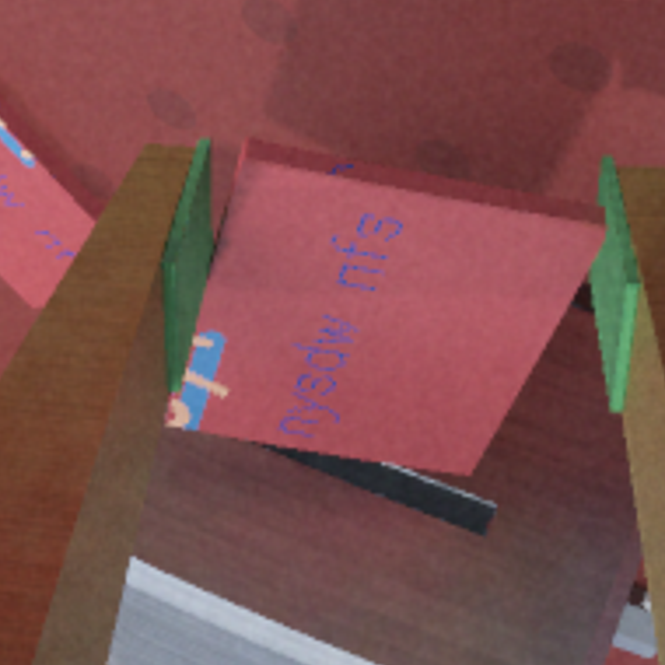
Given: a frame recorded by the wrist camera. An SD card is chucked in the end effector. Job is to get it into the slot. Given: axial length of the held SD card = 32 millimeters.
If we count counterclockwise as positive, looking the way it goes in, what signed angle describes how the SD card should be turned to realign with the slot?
-20°
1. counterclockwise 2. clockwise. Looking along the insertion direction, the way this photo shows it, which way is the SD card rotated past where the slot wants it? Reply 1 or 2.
1
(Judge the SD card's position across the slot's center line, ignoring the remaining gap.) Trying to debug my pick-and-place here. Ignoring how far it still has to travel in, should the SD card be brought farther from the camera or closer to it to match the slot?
Farther
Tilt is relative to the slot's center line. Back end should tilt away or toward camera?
toward
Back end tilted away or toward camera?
away
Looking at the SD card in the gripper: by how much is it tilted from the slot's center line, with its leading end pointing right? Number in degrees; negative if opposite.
-8
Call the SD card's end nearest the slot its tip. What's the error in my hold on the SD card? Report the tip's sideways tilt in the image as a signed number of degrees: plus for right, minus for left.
-8°
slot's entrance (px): (345, 463)
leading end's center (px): (319, 442)
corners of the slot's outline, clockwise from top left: (213, 390), (495, 506), (483, 534), (198, 416)
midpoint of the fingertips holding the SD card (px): (403, 209)
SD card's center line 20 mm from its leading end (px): (383, 295)
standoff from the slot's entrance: 0.43 cm
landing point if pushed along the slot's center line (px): (316, 466)
